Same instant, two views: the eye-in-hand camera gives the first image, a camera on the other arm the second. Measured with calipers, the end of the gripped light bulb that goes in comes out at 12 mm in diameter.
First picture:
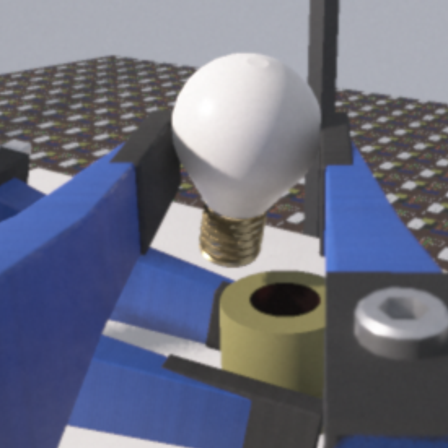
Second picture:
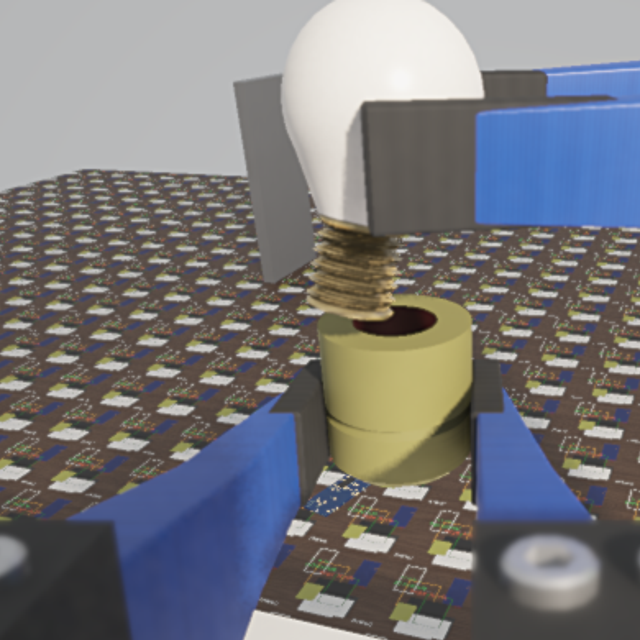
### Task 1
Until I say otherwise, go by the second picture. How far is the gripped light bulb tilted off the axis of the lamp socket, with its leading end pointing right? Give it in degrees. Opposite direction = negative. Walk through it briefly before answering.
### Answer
Leading end at (348, 309)
30 mm back along its center line: (388, 78)
If it were straight, that would be at (329, 71)
The difference has a component of 57.9 px right
At about 8.26 px/mm, that's 57.9 / 8.26 = 7.0 mm
Its rear end leans asin(7.0 / 30) = 13° that way, so its leading end points left
Final answer: -13
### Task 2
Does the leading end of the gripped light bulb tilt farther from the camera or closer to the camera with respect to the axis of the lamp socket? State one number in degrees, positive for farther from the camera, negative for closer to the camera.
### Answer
-10
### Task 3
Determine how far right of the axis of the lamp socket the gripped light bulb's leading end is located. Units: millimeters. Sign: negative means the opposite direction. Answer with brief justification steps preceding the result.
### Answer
Leading end at (348, 309), lamp socket at (395, 320)
Gap along the axis ≈ 6.5 mm
Pushed straight in, it lands at (352, 352)
Its miss has a component of 44.7 px left
Scale that way ≈ 6.86 px/mm
Offset = 44.7 / 6.86 = 6.5 mm
Final answer: -6.5
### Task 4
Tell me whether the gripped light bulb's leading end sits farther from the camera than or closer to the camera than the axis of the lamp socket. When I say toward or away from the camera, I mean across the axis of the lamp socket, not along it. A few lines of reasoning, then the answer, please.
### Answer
The second picture: leading end at (348, 309), lamp socket at (395, 320)
The first picture: leading end at (229, 248), lamp socket at (285, 299)
Let g be the gap along the axis, d the offset away from the second picture's camera, and s the offset to the right in the second picture
s ≈ -6.5 mm
In the second picture it looks 1.8 mm out along the axis: 0.93 g + 0.37 d + 0.01 s = 1.8
In the first picture it looks -10.7 mm across the axis (right is positive): 0.99 d - 0.1 s = -10.7
Solving: g = 6.6 mm, d = -11.5 mm
Final answer: closer
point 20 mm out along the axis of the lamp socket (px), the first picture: (286, 197)
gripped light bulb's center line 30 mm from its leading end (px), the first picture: (250, 112)
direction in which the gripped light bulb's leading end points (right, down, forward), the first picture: [-0.18, 0.83, 0.52]
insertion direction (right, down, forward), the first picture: [-0.03, 0.95, 0.31]
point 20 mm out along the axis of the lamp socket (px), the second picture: (388, 189)
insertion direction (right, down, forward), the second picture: [0.00, 0.89, 0.46]
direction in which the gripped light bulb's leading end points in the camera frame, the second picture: [-0.21, 0.94, 0.26]
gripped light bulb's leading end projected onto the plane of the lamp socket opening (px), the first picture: (229, 279)
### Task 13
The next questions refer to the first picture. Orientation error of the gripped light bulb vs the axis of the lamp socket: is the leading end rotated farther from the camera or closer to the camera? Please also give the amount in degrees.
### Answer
farther, 15 deg
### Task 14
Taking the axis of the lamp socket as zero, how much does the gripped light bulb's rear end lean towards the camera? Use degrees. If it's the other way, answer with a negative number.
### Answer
15
